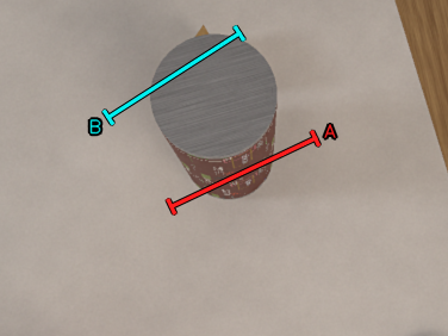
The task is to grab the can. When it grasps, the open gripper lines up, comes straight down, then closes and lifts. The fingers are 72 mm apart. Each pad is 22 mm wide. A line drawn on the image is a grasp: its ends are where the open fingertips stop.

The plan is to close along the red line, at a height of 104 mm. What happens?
It slips out as the fingers close.
